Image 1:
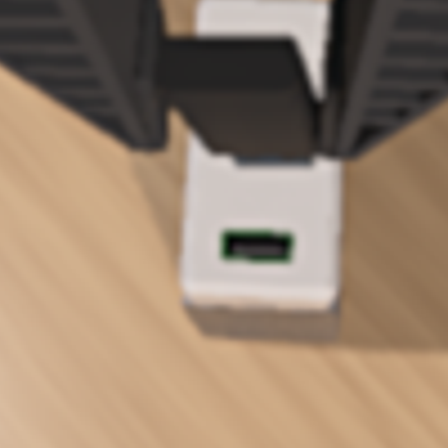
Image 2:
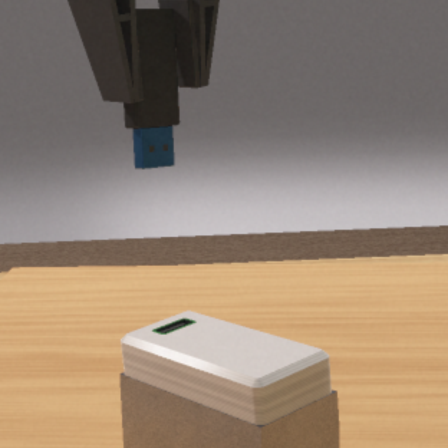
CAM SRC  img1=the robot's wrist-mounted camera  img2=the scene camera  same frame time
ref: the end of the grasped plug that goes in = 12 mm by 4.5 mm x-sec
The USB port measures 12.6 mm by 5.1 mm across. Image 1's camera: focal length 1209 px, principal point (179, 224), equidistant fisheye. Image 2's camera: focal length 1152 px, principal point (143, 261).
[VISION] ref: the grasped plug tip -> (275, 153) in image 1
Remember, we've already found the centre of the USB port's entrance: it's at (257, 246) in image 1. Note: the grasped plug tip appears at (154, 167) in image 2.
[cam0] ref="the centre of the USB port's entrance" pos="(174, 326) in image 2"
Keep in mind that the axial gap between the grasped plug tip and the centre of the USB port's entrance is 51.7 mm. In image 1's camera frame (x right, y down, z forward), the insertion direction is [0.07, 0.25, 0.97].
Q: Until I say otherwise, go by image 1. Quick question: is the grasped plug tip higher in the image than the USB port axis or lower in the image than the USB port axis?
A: higher
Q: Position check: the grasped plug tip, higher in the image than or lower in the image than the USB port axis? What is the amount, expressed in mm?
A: higher, 2.2 mm
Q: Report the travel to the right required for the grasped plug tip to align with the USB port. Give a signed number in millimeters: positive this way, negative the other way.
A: -3.0
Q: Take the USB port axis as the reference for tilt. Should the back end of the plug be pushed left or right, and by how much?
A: Right, 7.7°
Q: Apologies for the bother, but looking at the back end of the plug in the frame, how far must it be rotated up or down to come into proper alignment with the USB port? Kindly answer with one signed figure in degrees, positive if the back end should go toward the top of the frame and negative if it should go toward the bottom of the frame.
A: +4.0°
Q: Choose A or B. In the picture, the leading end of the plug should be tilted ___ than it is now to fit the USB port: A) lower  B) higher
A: A
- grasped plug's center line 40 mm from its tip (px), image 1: (234, 76)
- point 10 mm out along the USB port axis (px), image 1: (257, 233)
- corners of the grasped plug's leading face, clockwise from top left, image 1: (236, 138), (315, 139), (314, 168), (235, 167)
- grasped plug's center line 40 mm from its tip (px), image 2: (147, 30)
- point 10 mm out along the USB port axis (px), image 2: (171, 296)
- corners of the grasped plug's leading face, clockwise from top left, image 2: (134, 168), (165, 165), (175, 165), (143, 169)
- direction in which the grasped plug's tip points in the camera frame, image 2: [0.05, 0.99, 0.14]
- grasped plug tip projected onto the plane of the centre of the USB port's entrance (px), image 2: (172, 330)
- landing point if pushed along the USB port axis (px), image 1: (272, 235)
